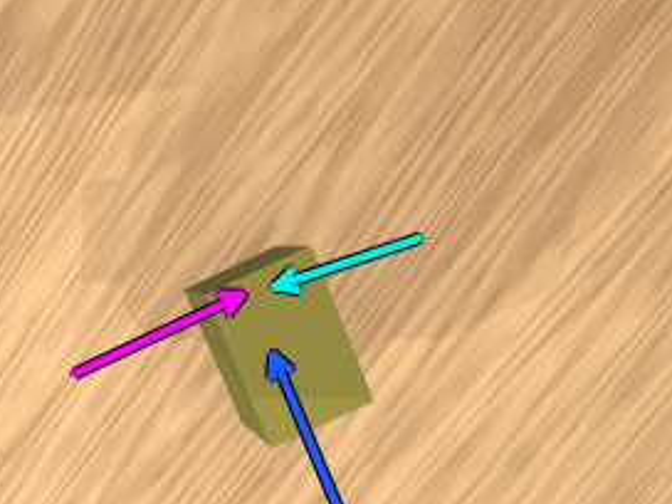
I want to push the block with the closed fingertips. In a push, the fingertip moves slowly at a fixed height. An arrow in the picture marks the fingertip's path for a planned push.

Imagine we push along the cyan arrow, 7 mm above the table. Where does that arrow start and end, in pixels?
From (418, 238) to (275, 286)

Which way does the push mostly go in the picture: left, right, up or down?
left

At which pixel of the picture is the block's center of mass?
(273, 342)

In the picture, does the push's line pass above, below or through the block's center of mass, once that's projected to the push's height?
Above it

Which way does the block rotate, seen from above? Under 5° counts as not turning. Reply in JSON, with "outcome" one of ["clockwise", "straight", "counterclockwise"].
{"outcome": "counterclockwise"}
